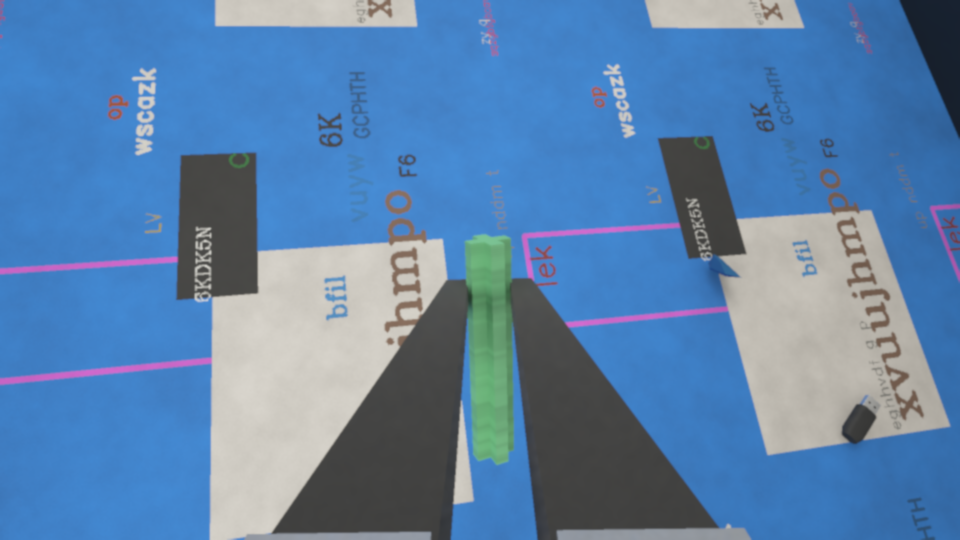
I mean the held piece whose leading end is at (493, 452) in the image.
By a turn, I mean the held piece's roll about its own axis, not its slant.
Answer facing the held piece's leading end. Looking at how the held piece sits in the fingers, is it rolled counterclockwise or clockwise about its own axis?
Clockwise
